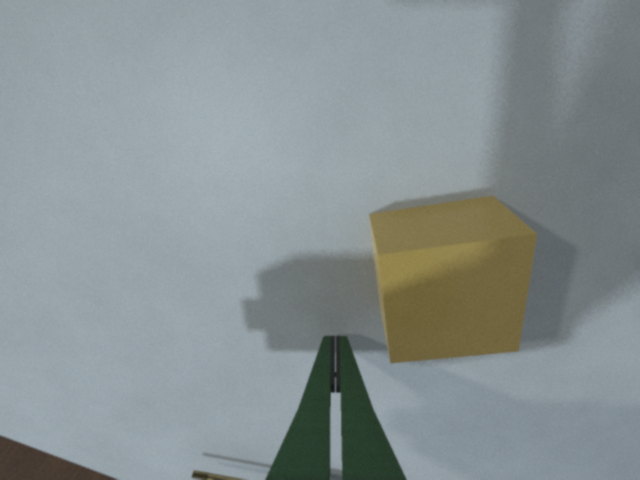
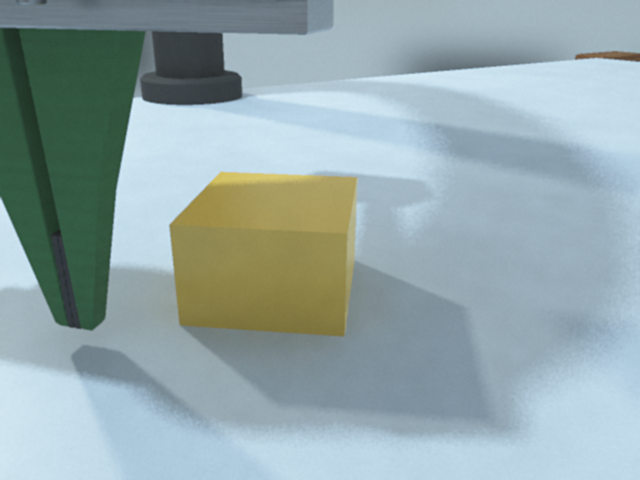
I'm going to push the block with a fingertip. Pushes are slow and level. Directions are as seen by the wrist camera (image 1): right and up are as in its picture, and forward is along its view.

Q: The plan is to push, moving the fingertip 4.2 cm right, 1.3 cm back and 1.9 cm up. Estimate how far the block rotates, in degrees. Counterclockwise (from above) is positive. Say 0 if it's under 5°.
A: 19

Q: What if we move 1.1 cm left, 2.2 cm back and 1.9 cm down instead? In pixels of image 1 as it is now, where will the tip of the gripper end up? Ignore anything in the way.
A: (310, 402)

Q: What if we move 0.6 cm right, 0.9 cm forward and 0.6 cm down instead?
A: (345, 346)

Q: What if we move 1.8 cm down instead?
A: (335, 376)

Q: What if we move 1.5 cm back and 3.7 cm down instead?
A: (336, 435)
